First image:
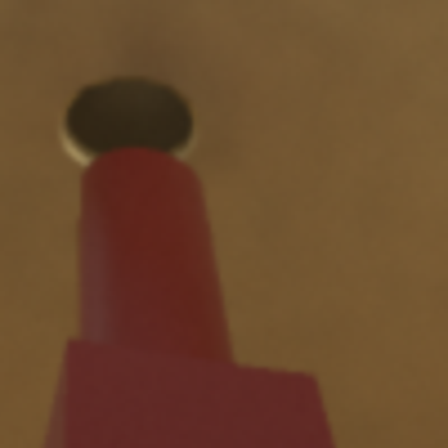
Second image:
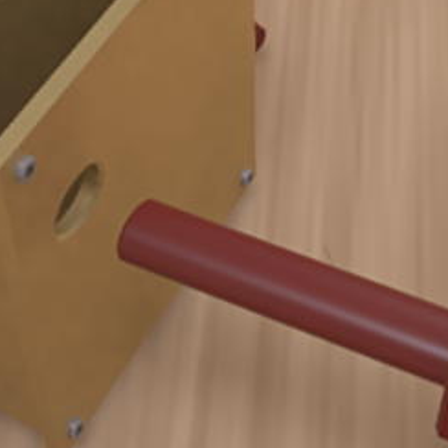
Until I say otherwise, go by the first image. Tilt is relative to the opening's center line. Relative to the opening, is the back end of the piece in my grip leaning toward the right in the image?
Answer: Yes
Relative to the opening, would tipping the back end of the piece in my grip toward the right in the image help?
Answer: No
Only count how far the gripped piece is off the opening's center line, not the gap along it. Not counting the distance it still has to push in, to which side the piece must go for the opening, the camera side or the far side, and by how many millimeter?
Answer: To the camera side, 3.7 mm.
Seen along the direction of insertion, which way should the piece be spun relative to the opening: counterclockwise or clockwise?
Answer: It should be spun counterclockwise.
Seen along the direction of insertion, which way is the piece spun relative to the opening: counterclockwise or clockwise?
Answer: It's spun clockwise.
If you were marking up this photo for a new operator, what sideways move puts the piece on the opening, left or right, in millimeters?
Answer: Left, 2.0 mm
